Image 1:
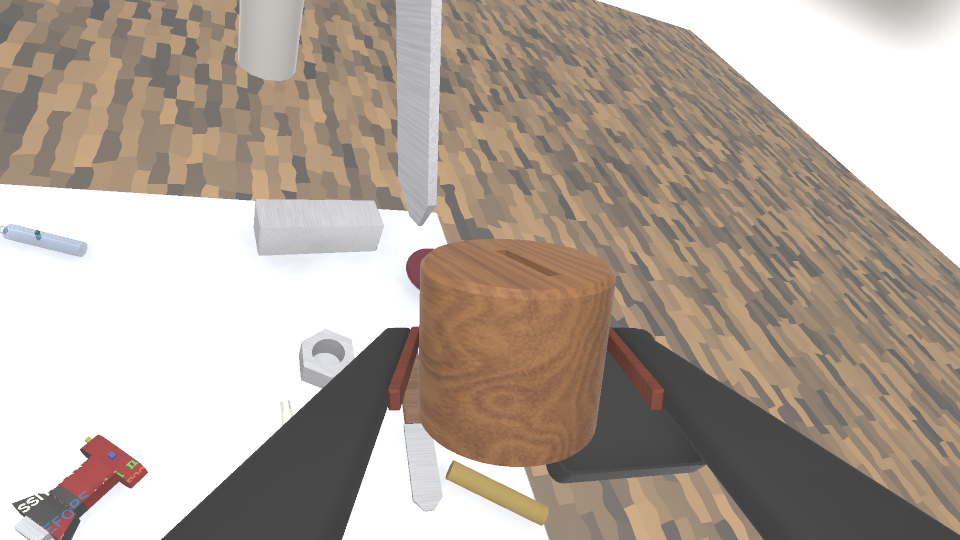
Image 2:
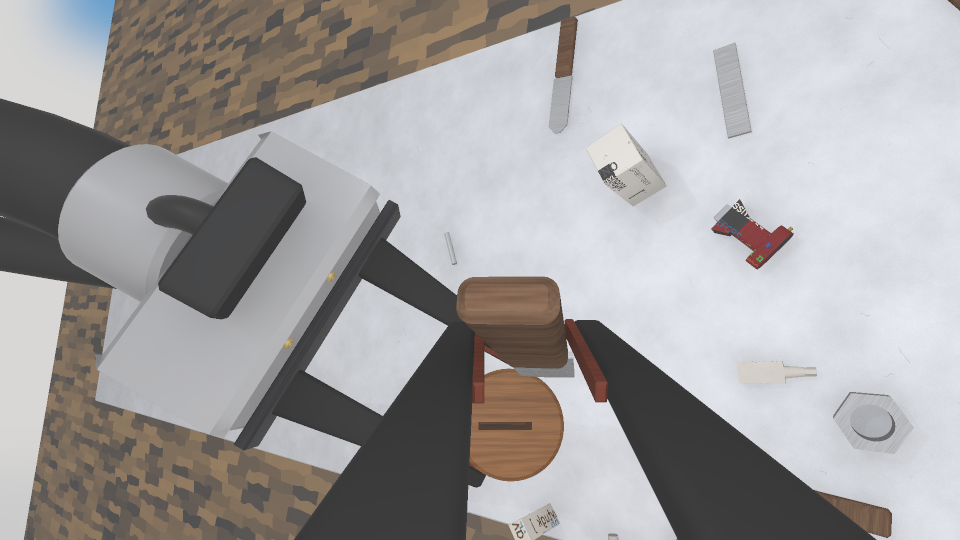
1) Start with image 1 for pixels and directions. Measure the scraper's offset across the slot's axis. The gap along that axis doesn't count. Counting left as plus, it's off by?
27.3 mm
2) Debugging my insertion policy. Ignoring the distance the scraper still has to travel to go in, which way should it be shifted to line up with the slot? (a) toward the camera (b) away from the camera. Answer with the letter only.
a
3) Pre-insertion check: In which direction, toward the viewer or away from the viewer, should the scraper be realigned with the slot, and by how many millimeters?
Toward the viewer, 6.4 mm
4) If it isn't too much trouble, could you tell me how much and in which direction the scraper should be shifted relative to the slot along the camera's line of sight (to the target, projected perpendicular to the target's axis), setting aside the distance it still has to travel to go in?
6.4 mm toward the camera
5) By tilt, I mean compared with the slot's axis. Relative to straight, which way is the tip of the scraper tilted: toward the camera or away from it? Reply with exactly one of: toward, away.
away
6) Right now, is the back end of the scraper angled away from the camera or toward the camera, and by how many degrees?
Toward the camera, 11 degrees
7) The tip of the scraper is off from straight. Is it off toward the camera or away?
away
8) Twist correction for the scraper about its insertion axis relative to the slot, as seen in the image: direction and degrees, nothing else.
counterclockwise 3°
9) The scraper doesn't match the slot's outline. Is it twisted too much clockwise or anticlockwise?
clockwise
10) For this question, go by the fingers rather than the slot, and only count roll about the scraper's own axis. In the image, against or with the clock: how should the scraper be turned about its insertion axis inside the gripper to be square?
against the clock
